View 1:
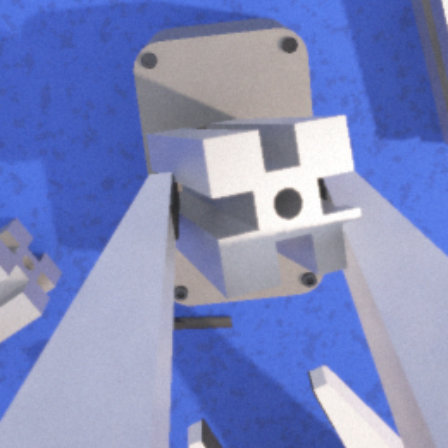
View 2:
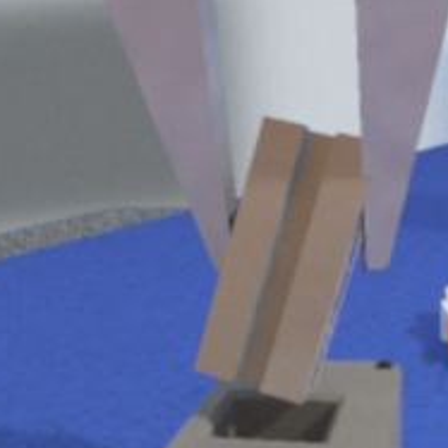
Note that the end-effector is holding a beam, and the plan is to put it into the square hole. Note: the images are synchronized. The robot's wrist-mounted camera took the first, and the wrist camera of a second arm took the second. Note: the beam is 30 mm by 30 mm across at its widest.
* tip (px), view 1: (201, 174)
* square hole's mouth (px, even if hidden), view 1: (219, 177)
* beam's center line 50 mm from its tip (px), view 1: (256, 192)
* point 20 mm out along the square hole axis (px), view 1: (220, 202)
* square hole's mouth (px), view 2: (273, 413)
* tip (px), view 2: (257, 379)
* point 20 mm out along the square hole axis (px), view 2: (270, 345)
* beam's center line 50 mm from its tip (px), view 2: (308, 205)
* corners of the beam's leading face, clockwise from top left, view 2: (193, 369), (220, 358), (315, 387), (300, 404)
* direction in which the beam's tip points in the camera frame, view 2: [-0.25, 0.95, 0.21]
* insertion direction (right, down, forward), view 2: [0.10, 0.94, 0.33]
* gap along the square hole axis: 0.8 cm
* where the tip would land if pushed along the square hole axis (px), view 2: (259, 406)
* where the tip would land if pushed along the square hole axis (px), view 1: (201, 165)
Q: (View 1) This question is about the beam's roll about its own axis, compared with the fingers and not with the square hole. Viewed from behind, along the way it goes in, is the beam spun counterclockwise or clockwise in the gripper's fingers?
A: counterclockwise
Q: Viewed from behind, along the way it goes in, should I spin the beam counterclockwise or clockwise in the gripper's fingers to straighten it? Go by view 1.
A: clockwise
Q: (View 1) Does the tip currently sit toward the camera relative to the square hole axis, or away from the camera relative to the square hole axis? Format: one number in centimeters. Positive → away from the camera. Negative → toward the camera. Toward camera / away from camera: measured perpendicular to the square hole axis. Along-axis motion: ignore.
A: -0.4
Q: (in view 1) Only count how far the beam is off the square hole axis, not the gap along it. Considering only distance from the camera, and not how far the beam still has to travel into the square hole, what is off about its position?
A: It is too close to the camera
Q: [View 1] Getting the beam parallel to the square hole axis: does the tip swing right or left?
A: right
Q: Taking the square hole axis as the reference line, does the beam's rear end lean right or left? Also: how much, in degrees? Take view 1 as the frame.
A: right, 15.3 degrees
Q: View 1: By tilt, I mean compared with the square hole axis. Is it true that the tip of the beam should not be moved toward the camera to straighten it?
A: No
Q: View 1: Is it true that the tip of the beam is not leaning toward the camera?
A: Yes
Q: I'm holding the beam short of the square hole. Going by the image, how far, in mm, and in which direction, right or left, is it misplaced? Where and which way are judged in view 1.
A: 6 mm, left
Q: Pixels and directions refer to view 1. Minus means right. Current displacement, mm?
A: 6 mm
